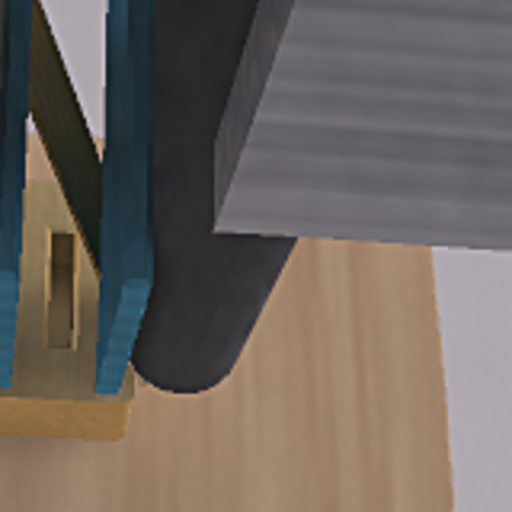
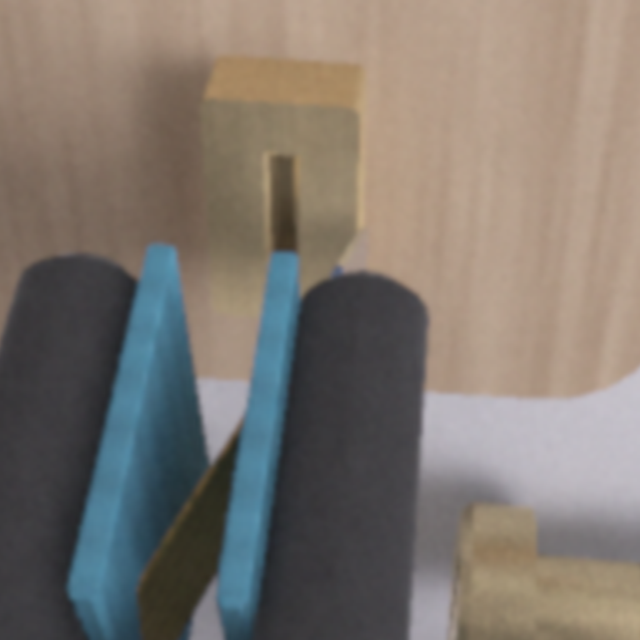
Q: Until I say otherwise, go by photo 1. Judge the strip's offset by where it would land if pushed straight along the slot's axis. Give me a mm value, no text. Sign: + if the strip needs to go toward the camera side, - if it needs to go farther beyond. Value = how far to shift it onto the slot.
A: -3.0
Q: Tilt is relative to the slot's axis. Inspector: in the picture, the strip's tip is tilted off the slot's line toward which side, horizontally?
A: Right
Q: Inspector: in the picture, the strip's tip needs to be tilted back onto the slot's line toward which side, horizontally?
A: Left
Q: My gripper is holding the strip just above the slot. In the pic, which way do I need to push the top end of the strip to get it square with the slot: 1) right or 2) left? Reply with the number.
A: 1
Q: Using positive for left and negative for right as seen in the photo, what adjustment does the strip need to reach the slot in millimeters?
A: +5.6 mm
